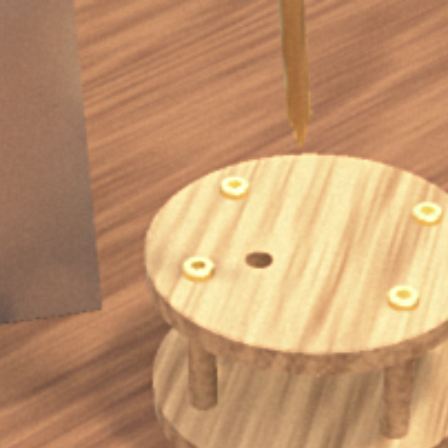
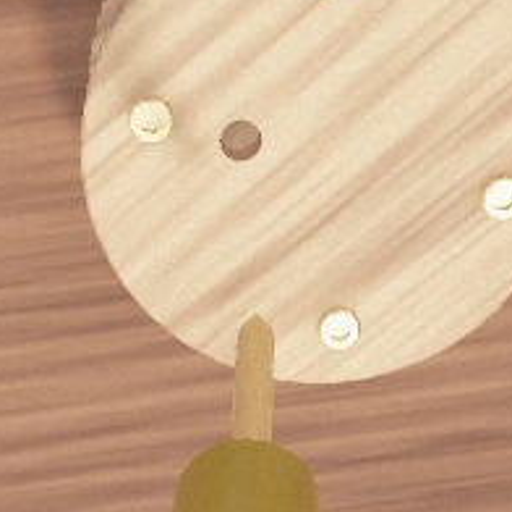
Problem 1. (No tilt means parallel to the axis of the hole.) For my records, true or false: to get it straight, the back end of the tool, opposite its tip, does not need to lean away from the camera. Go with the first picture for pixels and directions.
False
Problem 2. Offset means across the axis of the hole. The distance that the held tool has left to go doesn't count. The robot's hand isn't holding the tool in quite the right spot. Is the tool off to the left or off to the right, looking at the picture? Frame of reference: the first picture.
It's off to the right.
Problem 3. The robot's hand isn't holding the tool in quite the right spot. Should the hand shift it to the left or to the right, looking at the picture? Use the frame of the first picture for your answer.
It should shift it to the left.
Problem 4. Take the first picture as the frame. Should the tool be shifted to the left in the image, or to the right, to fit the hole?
It should be shifted to the left.
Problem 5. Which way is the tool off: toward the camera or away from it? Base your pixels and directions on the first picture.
Toward the camera, 8.3 mm.
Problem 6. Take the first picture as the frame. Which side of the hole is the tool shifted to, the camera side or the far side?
The camera side, 8.3 mm.
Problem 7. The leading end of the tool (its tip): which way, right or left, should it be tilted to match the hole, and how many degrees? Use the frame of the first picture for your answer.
Left, 4°
